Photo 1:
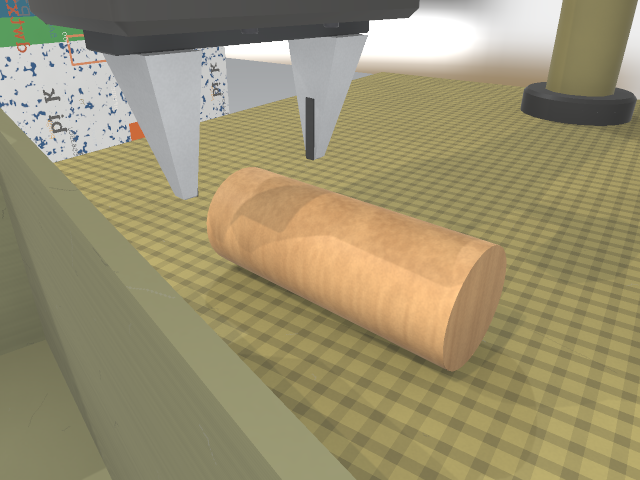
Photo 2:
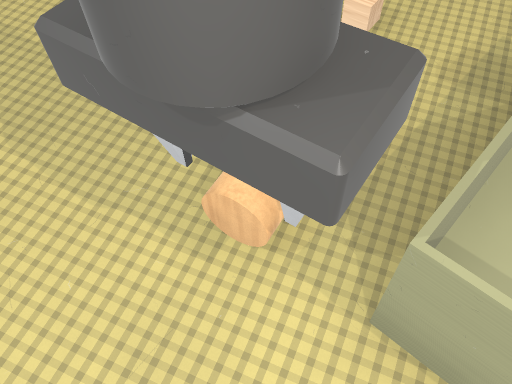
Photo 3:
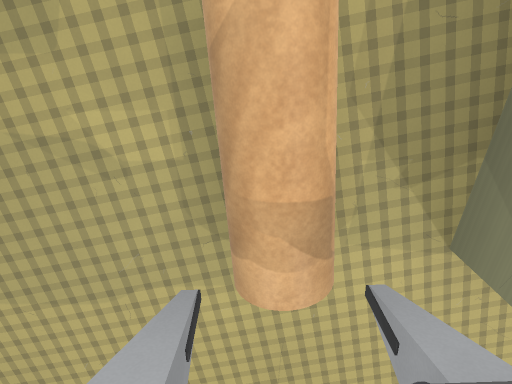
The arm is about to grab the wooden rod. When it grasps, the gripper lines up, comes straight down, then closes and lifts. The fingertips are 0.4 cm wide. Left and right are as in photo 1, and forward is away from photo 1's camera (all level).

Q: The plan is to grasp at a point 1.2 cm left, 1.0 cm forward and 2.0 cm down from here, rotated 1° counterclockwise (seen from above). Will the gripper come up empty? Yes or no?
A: Yes
